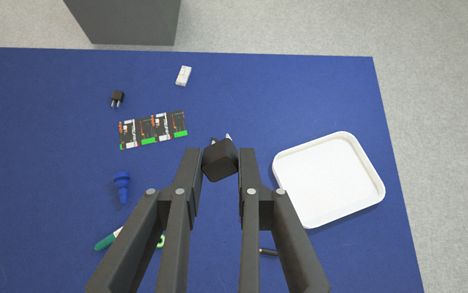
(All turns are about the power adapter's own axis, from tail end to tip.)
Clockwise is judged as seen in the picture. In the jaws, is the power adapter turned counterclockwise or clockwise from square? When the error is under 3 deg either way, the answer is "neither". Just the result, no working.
Counterclockwise
